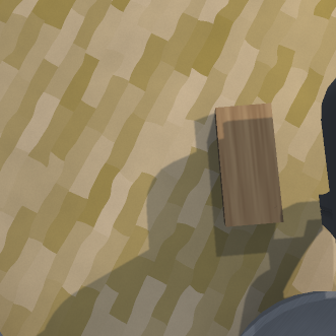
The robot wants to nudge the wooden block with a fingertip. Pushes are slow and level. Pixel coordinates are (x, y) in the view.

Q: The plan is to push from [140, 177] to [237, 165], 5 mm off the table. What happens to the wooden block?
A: It slides along with almost no turn.
